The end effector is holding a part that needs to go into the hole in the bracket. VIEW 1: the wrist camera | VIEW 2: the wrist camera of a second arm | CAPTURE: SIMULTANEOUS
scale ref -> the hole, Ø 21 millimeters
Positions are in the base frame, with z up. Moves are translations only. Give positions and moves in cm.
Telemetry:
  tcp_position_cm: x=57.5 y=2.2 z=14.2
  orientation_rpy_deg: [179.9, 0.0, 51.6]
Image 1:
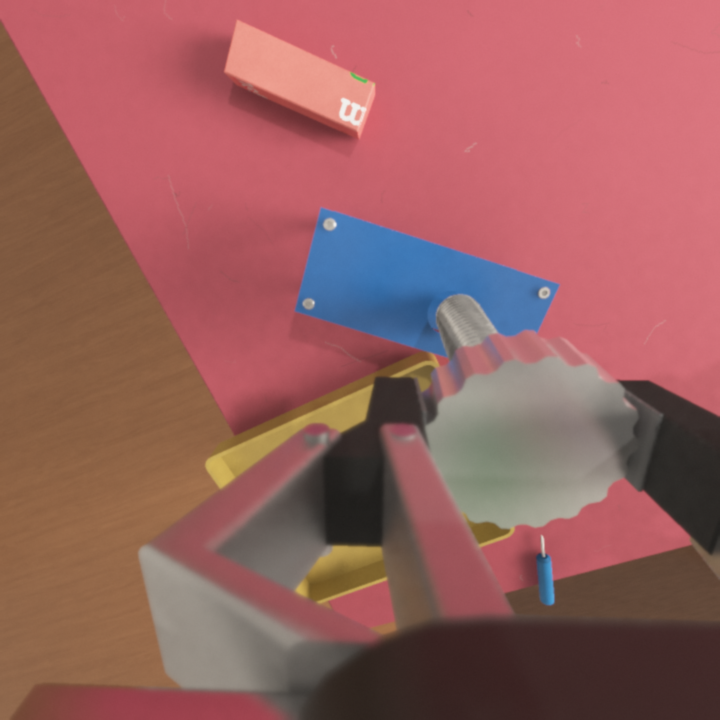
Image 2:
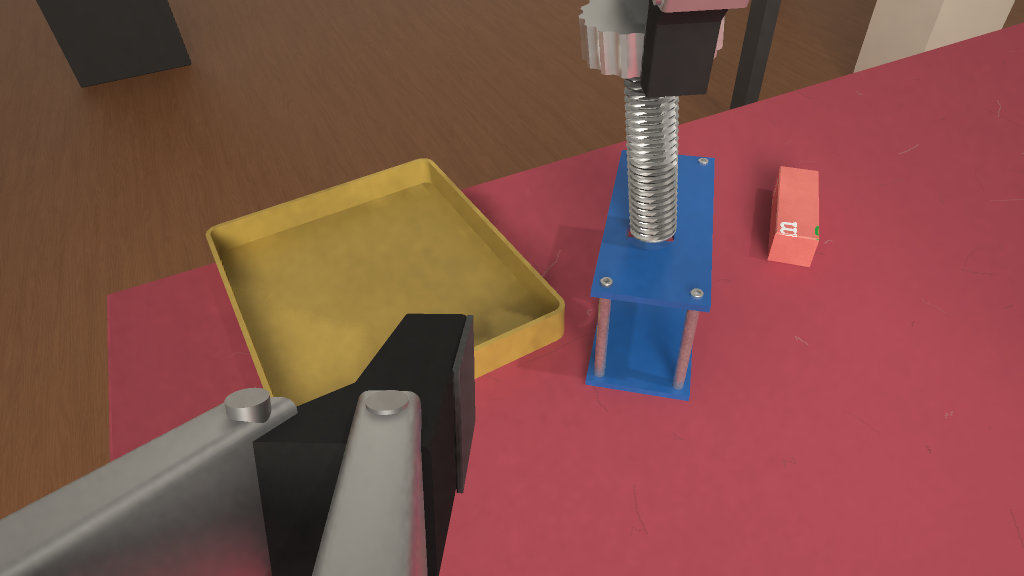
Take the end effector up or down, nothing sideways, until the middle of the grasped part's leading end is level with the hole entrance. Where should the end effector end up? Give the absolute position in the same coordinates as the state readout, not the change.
x=57.5 y=2.2 z=13.8
